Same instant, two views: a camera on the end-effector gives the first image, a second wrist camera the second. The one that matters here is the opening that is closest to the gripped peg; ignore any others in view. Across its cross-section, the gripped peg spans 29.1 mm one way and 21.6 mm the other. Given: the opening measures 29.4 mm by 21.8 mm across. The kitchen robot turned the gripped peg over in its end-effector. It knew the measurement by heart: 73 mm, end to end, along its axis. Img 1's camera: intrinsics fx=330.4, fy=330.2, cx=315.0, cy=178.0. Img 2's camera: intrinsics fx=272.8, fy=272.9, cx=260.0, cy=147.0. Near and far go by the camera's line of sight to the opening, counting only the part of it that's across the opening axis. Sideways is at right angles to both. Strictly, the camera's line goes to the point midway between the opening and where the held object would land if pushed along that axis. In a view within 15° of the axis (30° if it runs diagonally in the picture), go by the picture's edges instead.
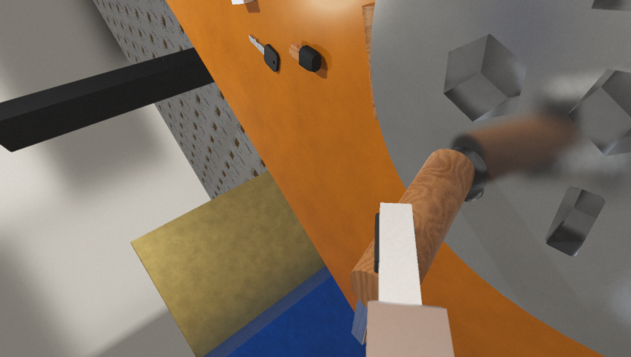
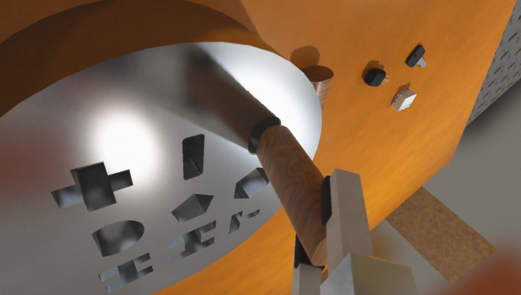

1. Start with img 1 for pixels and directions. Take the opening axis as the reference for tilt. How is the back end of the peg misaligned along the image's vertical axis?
Tilted down

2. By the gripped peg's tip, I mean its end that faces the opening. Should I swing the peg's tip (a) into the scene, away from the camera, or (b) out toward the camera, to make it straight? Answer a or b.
b

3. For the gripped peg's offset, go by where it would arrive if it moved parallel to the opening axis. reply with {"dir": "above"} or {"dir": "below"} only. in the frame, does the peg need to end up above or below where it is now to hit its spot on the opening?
{"dir": "below"}

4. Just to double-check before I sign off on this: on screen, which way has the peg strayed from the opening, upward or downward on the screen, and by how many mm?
Upward, 4.1 mm

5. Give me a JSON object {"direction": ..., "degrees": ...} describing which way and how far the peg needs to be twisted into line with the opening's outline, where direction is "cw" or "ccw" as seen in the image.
{"direction": "ccw", "degrees": 2.6}
